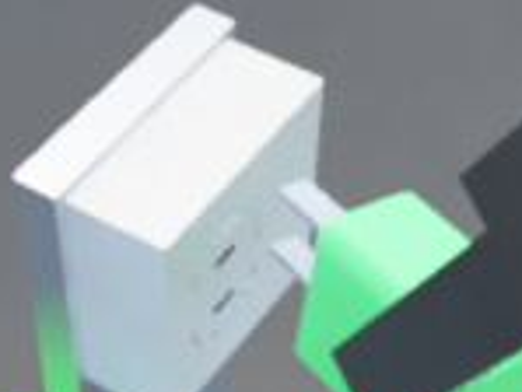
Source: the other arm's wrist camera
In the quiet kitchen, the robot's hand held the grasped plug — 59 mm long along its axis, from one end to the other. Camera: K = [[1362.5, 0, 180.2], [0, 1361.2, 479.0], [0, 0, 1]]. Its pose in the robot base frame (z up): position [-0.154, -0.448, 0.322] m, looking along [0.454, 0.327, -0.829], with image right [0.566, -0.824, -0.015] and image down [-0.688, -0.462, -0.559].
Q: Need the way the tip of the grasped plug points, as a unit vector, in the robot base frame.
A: [0.36, 0.93, -0.05]
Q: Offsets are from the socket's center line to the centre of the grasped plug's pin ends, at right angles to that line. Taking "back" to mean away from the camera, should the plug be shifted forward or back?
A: back
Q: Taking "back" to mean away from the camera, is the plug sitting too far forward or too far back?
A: too far forward
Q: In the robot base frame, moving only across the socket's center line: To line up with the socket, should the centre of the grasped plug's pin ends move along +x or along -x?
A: -x
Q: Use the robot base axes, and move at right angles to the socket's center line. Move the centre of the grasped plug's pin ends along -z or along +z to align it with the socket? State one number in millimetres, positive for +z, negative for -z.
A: -16.4
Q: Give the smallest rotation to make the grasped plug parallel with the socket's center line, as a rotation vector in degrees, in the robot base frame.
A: [3, 0, 21]
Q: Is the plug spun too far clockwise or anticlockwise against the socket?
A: clockwise
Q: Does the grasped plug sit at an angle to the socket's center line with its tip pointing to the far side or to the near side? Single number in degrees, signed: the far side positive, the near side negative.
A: 16
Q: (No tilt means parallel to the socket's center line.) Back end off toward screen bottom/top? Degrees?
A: Toward screen bottom, 14°
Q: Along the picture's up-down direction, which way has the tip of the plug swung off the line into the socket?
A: Upward
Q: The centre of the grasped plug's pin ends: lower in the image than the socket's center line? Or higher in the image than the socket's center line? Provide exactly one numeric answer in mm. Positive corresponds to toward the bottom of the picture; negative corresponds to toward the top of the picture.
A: -15.7
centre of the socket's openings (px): (224, 279)
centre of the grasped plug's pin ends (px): (286, 214)
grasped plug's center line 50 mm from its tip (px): (469, 382)
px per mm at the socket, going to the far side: 1.9
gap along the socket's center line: 8.8 mm
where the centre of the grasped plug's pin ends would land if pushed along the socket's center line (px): (245, 195)
